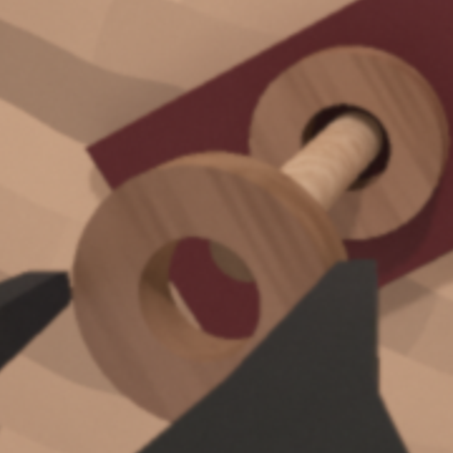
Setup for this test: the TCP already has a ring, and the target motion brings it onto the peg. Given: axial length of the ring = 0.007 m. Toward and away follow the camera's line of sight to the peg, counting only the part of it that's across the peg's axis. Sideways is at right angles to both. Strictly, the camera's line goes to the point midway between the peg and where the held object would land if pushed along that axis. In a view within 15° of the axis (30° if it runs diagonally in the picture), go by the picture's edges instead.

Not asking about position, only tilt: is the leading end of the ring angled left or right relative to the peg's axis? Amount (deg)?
7 deg right
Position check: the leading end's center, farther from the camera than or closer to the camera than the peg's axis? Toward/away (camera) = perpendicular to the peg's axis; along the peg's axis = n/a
farther
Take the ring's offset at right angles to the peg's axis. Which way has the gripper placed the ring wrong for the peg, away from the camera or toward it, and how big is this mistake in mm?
Away from the camera, 3.1 mm.
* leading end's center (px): (226, 280)
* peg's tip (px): (246, 247)
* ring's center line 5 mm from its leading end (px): (208, 293)
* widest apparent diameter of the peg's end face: 73 px
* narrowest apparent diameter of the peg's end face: 66 px
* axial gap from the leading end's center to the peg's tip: 4.6 mm
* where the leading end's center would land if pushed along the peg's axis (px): (239, 267)
